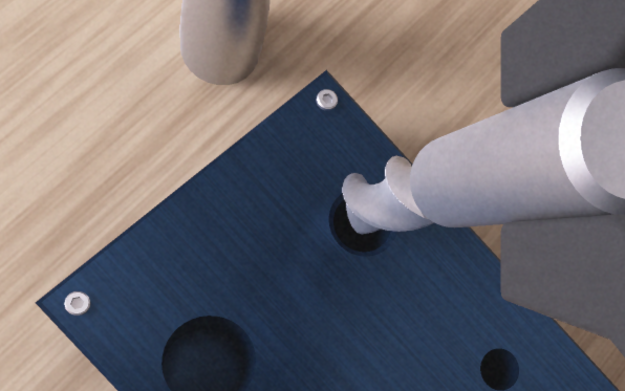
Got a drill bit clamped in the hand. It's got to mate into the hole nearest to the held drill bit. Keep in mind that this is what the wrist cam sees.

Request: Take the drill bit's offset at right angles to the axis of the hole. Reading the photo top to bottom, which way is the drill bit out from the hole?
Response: Toward the top
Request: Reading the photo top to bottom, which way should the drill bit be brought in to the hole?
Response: Toward the bottom
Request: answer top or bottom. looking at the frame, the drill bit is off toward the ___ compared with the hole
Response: top
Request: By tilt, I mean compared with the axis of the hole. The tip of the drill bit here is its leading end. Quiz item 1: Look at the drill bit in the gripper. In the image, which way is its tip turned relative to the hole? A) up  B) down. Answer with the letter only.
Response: A
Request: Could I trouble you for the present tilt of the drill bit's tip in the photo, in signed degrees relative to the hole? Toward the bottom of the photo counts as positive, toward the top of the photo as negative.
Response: -12°
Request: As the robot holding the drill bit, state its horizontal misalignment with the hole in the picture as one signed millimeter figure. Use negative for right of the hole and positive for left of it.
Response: +2.7 mm
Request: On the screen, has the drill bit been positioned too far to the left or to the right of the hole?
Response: It has been positioned too far to the left.
